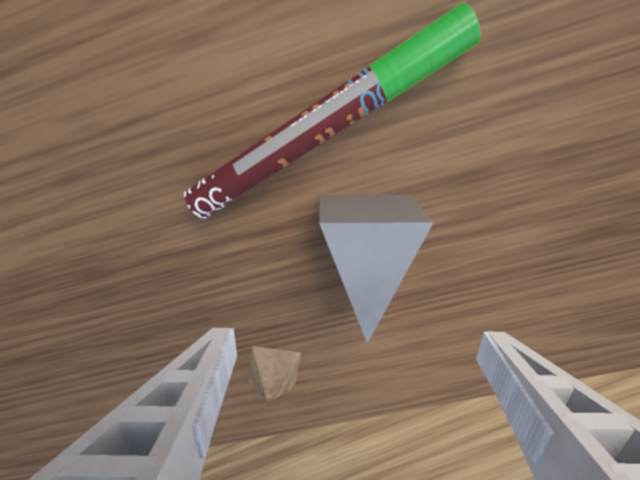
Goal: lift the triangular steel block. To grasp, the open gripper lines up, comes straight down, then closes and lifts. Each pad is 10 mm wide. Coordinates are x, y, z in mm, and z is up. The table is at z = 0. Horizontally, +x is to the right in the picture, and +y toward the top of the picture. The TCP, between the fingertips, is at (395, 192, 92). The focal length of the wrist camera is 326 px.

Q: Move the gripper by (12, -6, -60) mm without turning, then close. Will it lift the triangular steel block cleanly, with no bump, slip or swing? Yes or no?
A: Yes

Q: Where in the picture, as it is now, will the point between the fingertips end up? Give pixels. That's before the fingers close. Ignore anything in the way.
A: (371, 257)

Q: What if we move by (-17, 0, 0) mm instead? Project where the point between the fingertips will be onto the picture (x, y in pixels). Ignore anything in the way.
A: (294, 343)

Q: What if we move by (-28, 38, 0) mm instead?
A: (236, 212)

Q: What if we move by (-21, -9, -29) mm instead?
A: (291, 303)

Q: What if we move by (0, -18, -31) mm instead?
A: (347, 320)

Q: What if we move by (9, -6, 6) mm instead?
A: (392, 377)

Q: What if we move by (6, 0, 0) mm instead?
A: (378, 344)

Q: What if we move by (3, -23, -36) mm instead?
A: (353, 321)

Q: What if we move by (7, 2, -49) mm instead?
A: (362, 251)
